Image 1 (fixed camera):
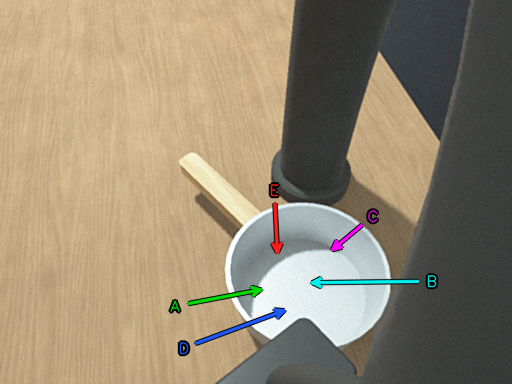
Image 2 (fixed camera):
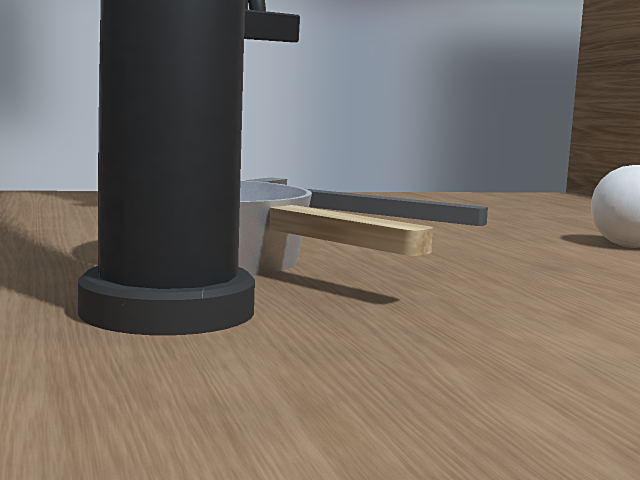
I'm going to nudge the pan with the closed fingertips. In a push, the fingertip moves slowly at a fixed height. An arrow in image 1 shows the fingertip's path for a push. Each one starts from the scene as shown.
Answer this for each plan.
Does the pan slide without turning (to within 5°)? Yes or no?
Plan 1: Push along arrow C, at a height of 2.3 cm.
Yes
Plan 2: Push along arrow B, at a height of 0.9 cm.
Yes
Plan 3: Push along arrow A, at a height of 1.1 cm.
Yes
